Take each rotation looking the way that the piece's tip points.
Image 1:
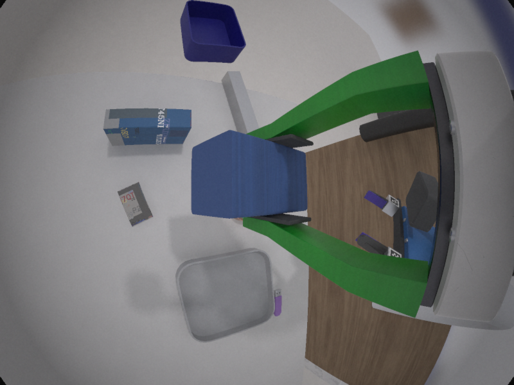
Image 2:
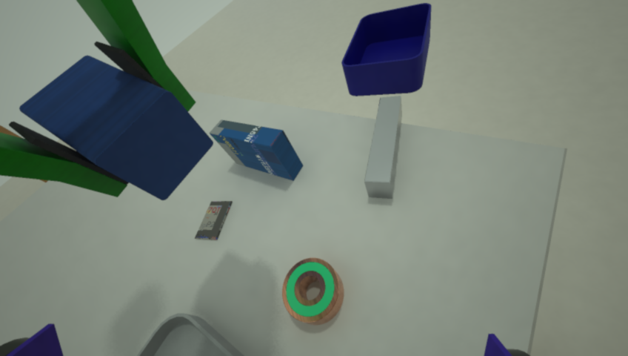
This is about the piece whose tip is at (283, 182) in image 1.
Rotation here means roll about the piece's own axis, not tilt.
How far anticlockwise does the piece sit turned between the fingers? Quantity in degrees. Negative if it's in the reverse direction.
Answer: 4
